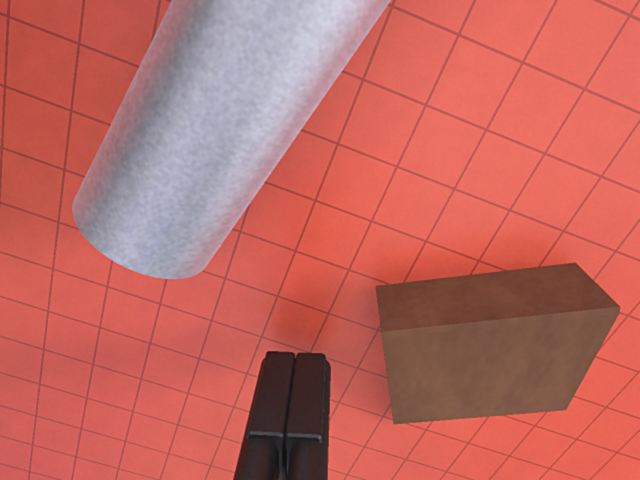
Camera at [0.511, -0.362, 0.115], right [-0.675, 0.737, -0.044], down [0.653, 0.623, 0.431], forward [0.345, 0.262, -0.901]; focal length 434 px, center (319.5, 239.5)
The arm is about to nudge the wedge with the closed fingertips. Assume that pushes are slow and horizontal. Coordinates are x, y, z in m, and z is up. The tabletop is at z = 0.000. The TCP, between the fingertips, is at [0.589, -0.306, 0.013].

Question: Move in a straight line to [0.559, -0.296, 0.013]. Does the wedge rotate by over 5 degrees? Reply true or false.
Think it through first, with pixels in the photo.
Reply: The push goes from [296, 376] to [391, 338].
In the photo, it goes mostly right.
The center of mass is at [481, 346]. Projected to the push's height, it's at [486, 358].
The push's line passes above the center of mass.
Pushing right, above the center of mass, turns it clockwise.
Answer: true
